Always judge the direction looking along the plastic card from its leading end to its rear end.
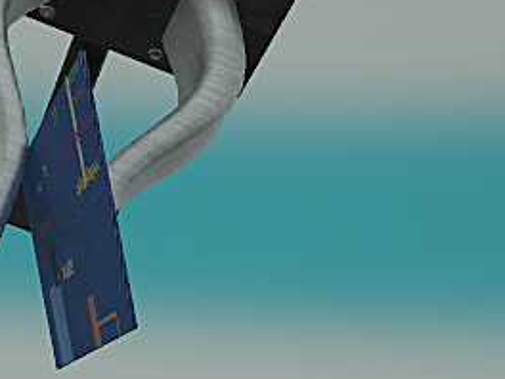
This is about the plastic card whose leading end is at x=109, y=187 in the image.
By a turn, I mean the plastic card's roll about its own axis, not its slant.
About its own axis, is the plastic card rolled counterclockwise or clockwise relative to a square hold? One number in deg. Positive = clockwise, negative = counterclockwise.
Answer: -30

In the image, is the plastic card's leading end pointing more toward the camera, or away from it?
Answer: Toward

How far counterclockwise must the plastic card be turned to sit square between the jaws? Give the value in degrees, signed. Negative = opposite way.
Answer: -30
